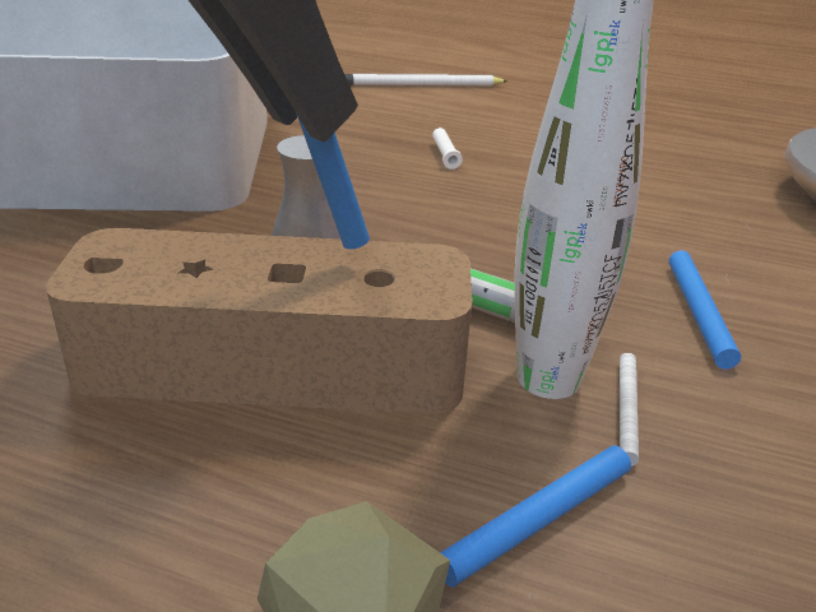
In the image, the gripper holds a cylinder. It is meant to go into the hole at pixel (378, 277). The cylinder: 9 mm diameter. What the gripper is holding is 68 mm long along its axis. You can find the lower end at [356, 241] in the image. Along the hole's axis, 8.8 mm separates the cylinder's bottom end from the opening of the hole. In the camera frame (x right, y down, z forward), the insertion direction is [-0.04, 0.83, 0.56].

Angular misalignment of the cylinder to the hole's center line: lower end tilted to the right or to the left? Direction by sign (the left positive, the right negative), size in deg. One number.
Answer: -17
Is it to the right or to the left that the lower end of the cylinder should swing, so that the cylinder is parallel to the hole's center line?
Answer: left
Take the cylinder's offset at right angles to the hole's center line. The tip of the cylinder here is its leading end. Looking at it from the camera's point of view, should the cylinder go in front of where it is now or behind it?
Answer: front
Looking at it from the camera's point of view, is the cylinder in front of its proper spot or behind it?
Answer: behind
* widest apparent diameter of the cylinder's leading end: 28 px
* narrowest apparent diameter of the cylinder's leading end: 14 px
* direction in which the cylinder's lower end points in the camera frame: [0.25, 0.79, 0.57]
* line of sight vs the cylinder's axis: 61°
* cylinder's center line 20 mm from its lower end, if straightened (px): [356, 184]
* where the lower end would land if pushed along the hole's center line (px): [356, 264]
